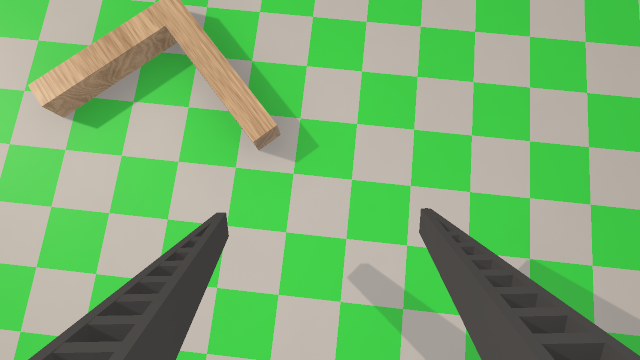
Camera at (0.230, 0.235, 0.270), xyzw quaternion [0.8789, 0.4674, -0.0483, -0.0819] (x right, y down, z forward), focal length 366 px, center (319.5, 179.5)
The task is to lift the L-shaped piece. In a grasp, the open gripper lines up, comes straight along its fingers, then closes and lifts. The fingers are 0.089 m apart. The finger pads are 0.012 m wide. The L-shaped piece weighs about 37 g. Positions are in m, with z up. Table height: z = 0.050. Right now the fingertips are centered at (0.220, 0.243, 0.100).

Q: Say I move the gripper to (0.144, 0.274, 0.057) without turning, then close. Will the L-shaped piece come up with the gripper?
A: No.

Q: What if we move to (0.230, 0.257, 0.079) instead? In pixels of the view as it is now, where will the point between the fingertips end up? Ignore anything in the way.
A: (357, 225)

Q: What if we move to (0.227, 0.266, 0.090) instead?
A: (371, 210)

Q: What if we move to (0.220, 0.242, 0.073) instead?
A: (322, 226)

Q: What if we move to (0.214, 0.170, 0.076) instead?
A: (199, 296)
